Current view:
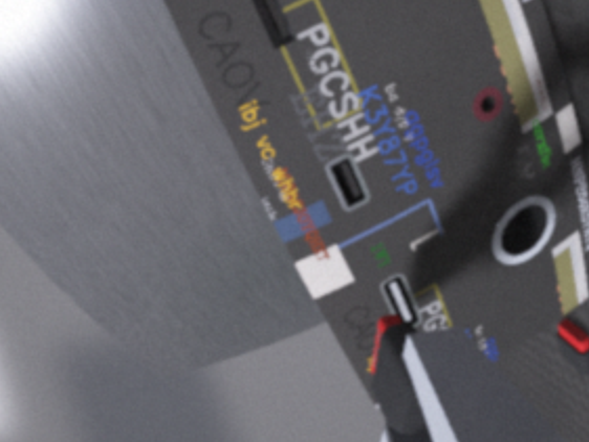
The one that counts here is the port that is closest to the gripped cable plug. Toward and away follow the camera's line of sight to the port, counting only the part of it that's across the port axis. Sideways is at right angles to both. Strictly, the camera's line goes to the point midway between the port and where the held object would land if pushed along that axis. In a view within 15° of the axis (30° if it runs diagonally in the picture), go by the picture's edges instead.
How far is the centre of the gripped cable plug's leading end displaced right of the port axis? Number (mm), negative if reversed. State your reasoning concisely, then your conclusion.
Leading end at (384, 343), port at (401, 303)
Gap along the axis ≈ 11.4 mm
Pushed straight in, it lands at (371, 317)
Its miss has a component of 33.4 px left
Scale that way ≈ 3.81 px/mm
Offset = 33.4 / 3.81 = 8.8 mm
So: -8.8
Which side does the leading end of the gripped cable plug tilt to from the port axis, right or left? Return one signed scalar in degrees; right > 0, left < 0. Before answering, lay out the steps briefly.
Leading end at (384, 343)
20 mm back along its center line: (411, 394)
If it were straight, that would be at (410, 395)
The difference has a component of 2.0 px right
At about 4.68 px/mm, that's 2.0 / 4.68 = 0.4 mm
Its rear end leans asin(0.4 / 20) = 1° that way, so its leading end points left
So: -1
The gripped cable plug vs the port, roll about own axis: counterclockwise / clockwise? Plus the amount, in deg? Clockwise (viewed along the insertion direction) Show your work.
Across its leading end, its midline runs from (374, 345) to (393, 341)
Matched to the port, that would run from (375, 347) to (393, 338)
So it's rolled about 25° clockwise
So: clockwise, 25 degrees
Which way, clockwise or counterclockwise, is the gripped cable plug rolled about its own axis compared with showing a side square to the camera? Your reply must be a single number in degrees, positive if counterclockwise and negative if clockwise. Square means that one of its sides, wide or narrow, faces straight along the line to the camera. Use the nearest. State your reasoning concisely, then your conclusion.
Across its leading end, its midline runs from (374, 345) to (393, 341)
Square to the camera, that would run from (375, 347) to (393, 338)
So it's rolled about 26° clockwise
So: -26
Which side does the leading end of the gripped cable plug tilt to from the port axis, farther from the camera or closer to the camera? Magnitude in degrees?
farther, 1 degree
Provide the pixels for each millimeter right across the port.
3.8
